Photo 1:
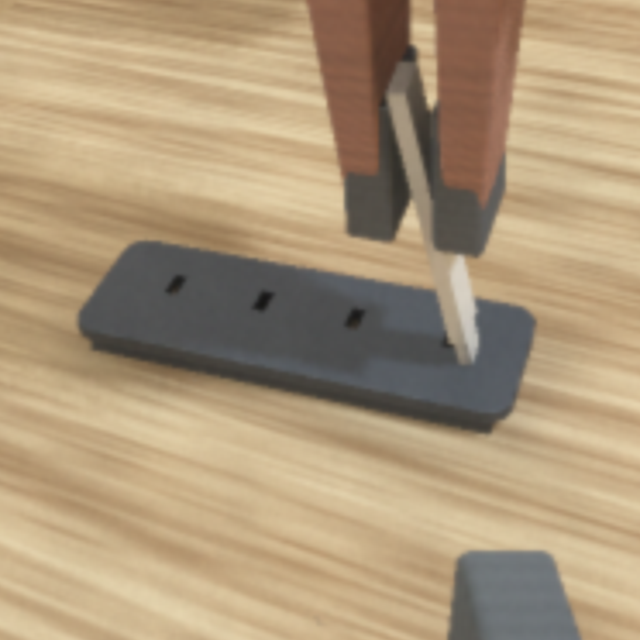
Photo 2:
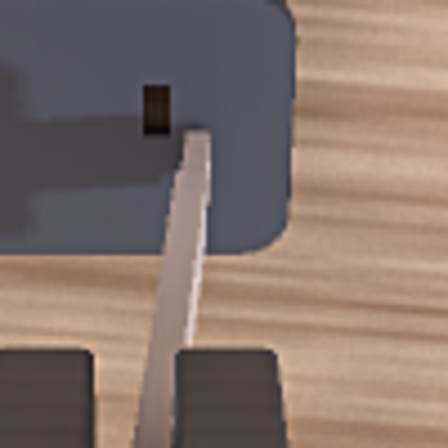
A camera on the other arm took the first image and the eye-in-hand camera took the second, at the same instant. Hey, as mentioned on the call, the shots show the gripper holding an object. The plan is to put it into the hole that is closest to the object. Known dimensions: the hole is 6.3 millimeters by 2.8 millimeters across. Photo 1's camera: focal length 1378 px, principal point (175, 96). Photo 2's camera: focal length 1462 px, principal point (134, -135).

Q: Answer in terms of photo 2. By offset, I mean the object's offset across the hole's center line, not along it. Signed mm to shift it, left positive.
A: 4.2 mm

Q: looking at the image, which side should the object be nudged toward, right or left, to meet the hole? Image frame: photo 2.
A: left

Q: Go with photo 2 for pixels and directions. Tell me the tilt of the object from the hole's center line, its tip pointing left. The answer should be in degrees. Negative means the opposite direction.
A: -8

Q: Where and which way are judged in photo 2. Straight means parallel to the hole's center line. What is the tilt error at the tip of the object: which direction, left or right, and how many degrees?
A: Right, 8°

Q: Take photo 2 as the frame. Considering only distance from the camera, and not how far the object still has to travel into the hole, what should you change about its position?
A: Move it closer to the camera

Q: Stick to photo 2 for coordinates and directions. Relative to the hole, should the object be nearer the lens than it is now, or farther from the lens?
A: Nearer

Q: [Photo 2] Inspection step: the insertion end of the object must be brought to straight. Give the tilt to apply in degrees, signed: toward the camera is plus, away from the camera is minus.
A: -11°

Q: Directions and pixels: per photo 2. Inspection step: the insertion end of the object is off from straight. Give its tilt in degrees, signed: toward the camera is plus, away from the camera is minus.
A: 11°
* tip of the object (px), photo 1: (469, 353)
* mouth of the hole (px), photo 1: (451, 336)
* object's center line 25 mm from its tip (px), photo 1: (447, 262)
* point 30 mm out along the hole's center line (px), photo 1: (453, 210)
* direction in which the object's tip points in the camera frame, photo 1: [0.28, 0.76, 0.58]
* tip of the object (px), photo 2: (198, 152)
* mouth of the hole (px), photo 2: (157, 110)
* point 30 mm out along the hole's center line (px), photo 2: (162, 286)
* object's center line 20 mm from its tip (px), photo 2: (178, 296)
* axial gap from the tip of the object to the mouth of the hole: 0.9 mm
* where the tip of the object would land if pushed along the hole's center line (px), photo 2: (198, 148)
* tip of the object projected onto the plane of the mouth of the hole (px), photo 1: (469, 356)
